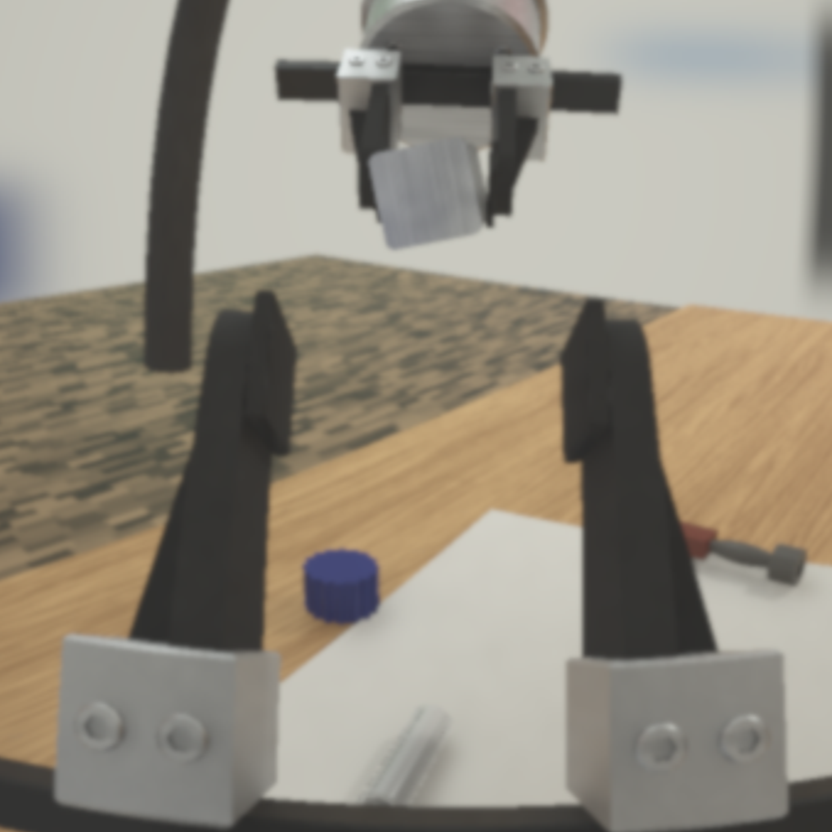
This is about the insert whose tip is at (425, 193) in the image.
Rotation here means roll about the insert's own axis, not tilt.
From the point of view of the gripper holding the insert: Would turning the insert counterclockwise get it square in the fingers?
Yes
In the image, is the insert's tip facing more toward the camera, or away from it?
Toward
